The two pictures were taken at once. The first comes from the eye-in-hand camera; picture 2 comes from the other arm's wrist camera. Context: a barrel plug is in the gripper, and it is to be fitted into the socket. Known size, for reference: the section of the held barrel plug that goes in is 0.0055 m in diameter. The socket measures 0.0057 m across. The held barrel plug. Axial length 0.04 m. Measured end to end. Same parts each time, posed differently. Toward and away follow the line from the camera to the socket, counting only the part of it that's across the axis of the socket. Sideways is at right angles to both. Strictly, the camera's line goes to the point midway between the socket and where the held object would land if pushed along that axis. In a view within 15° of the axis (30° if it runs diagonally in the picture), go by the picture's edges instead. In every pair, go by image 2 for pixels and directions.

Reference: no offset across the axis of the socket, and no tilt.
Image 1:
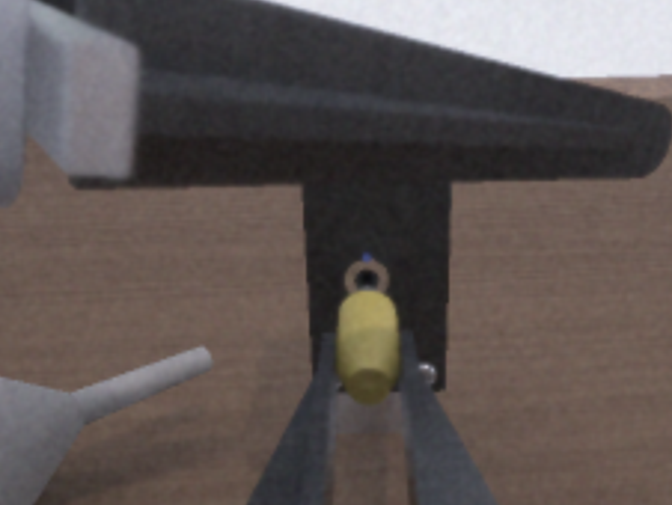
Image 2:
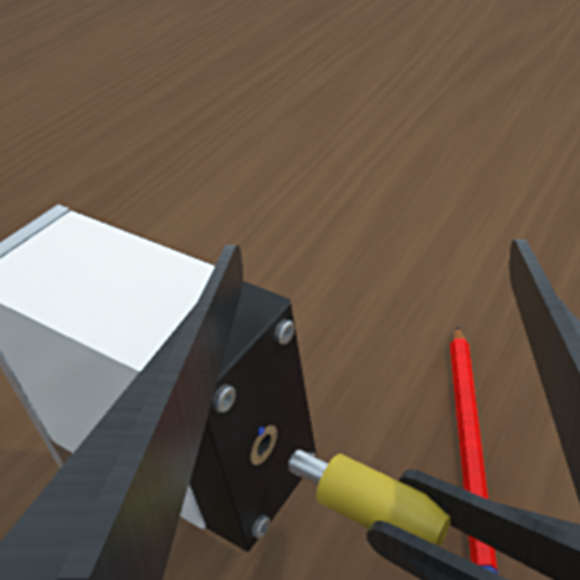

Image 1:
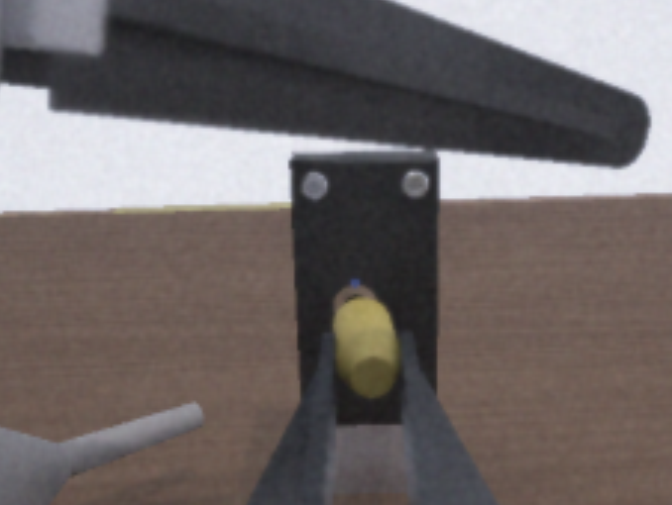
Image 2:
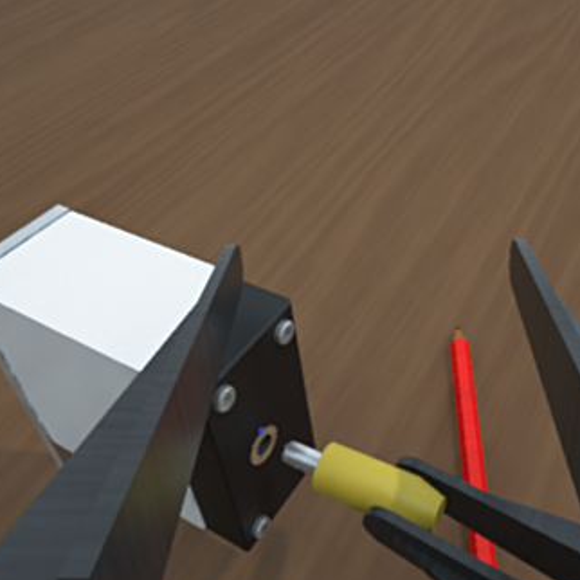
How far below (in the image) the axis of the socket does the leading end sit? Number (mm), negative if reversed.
-1.1
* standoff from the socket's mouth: 6.3 mm
